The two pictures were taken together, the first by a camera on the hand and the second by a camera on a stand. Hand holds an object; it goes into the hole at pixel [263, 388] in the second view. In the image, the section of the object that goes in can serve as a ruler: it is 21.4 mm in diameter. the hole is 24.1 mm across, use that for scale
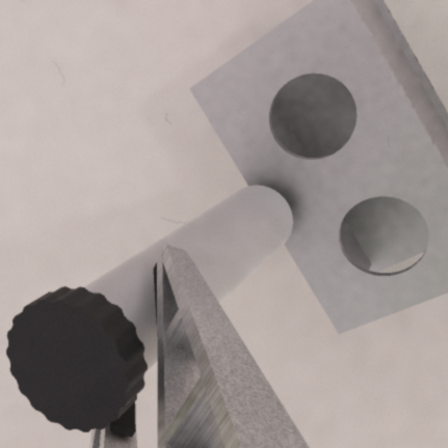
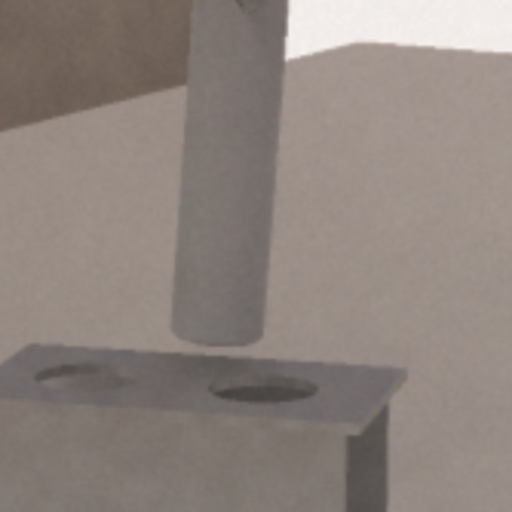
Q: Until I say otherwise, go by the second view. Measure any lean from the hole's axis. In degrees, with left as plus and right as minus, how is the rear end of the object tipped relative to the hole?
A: -4°
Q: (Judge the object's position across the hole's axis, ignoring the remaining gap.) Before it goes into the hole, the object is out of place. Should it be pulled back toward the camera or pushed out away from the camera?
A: Pulled back
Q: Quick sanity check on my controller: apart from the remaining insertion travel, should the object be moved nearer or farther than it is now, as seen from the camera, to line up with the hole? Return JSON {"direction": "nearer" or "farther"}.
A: {"direction": "nearer"}
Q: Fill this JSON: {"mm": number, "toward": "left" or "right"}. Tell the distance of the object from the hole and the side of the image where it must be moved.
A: {"mm": 10.4, "toward": "right"}
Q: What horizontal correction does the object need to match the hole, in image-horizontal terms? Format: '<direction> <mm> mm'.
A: right 10.4 mm
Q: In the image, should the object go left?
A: No
